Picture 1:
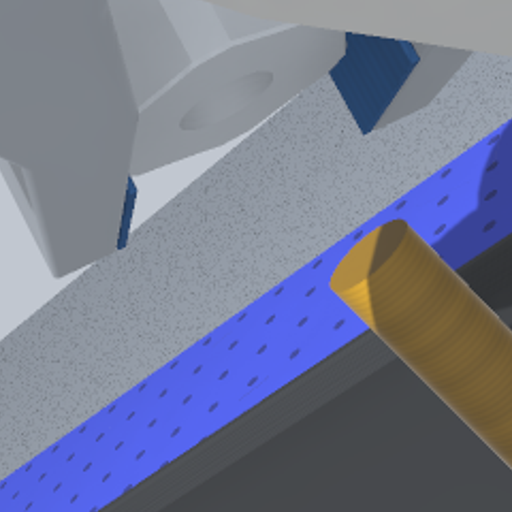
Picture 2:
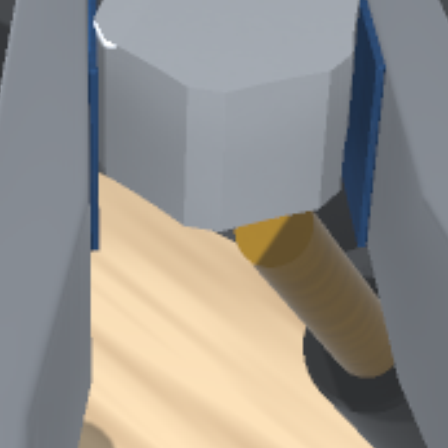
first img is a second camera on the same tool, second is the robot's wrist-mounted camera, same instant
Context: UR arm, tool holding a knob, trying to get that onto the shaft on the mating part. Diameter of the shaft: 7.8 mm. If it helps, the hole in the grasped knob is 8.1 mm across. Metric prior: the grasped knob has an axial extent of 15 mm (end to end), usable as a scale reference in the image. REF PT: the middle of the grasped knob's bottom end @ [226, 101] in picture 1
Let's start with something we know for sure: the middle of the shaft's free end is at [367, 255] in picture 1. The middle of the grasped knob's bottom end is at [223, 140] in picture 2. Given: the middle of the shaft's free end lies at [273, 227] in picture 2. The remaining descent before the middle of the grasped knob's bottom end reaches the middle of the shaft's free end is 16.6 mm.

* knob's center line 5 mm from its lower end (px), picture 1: [197, 47]
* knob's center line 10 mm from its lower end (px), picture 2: [227, 49]
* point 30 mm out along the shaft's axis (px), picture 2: [159, 86]
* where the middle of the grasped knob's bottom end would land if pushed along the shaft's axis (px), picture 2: [281, 213]
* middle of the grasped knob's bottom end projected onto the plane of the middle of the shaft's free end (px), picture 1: [368, 246]
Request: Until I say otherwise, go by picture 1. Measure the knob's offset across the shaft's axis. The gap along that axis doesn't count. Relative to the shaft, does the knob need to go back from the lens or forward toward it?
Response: Forward toward the lens, 1.4 mm.
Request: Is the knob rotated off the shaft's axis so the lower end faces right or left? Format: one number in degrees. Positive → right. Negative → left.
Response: -15
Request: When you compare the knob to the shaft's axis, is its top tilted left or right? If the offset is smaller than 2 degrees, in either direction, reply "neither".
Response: right
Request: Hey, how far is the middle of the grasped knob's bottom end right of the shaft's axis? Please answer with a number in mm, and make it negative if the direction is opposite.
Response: 0.5
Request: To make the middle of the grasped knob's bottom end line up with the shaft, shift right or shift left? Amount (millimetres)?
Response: left, 0.5 mm
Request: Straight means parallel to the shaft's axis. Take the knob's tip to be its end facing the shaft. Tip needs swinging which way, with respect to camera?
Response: Away from the camera.
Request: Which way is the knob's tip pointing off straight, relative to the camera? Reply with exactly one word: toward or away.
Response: toward
